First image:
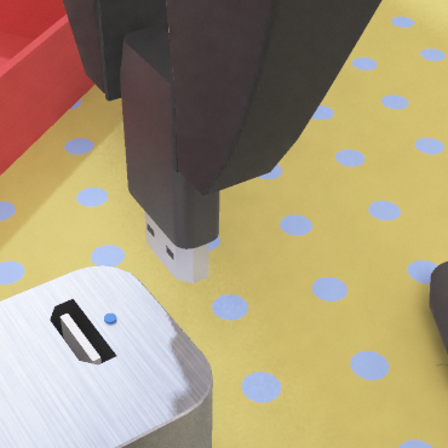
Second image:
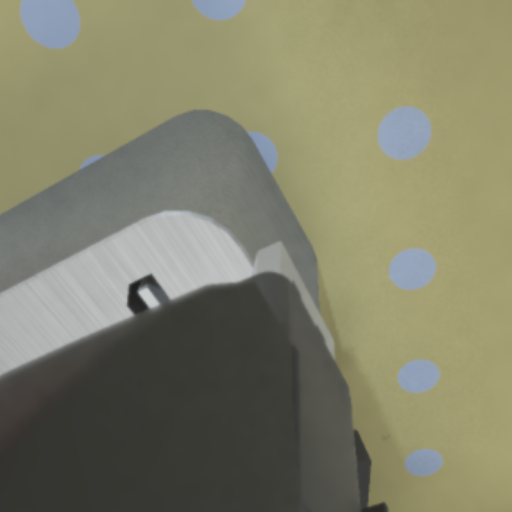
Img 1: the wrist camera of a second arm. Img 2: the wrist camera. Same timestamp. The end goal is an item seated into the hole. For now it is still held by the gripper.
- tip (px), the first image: (173, 257)
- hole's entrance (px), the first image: (79, 333)
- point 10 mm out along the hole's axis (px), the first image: (72, 286)
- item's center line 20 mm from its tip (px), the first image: (170, 151)
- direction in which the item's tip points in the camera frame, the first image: [0.00, 0.73, 0.68]
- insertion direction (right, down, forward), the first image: [0.00, 0.73, 0.68]
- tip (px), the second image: (290, 299)
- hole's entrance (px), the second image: (167, 327)
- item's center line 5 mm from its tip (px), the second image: (290, 324)
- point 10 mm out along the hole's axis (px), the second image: (157, 377)
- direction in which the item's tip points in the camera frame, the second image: [0.00, -0.68, 0.73]
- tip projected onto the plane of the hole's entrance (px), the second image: (290, 267)
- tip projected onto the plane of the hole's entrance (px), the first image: (174, 288)
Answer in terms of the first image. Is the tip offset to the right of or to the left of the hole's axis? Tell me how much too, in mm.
15.6 mm right
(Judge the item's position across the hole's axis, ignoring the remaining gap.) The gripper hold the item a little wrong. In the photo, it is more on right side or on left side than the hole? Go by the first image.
Right side
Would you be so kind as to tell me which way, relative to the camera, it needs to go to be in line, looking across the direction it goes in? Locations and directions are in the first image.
Toward the camera
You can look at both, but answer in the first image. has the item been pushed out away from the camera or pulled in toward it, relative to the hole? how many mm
pushed out away from the camera, 8.1 mm
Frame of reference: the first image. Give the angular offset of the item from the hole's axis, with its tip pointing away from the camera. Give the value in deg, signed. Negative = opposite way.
0
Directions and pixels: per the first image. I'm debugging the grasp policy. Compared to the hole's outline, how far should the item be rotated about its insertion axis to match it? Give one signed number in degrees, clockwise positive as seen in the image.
-2°
